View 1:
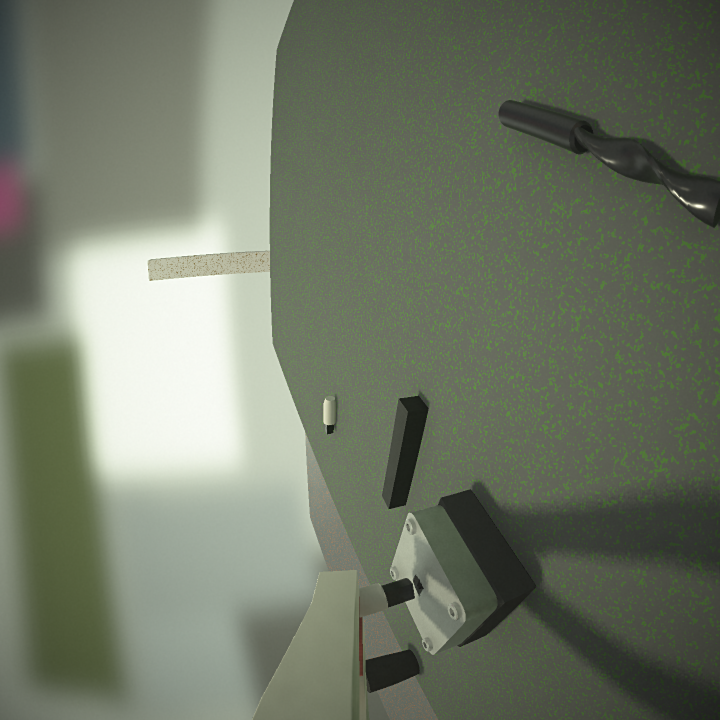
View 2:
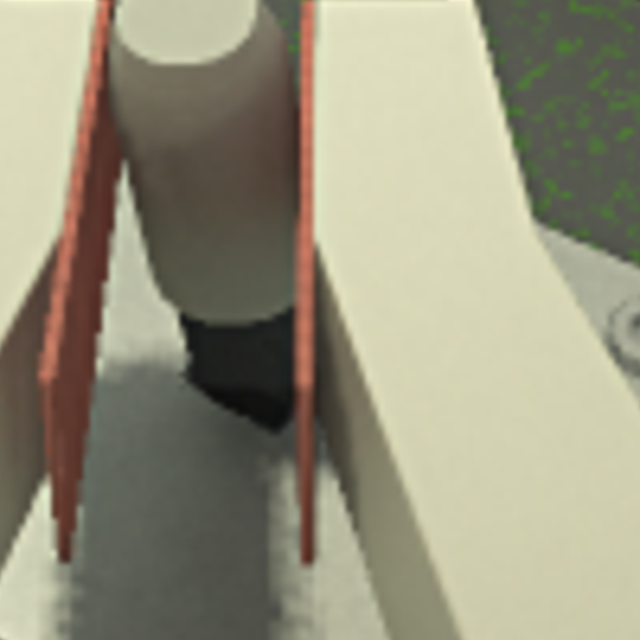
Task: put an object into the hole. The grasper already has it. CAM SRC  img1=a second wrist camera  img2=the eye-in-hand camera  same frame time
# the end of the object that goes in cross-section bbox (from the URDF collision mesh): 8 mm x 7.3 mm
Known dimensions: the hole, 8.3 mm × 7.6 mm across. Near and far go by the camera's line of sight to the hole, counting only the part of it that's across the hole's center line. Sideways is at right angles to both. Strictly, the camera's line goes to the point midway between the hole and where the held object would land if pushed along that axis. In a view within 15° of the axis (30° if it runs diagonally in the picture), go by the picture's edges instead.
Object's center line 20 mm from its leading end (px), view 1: [364, 601]
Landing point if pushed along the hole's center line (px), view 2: [257, 367]
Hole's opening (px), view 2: [257, 368]
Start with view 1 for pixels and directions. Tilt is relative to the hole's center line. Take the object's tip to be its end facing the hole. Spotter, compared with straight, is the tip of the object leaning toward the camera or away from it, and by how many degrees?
Toward the camera, 5°
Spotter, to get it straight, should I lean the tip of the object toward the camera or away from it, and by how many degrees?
Away from the camera, 5°
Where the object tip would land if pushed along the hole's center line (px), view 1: [417, 584]
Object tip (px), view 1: [410, 586]
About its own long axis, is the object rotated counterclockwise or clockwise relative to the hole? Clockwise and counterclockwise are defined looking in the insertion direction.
Counterclockwise
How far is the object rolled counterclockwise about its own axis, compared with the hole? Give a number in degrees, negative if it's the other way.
33
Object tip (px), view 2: [256, 347]
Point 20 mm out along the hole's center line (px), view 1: [372, 598]
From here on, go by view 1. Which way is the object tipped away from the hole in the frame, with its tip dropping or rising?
rising
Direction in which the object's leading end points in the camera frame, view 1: [0.95, -0.17, 0.27]
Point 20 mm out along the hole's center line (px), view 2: [247, 228]
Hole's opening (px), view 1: [417, 584]
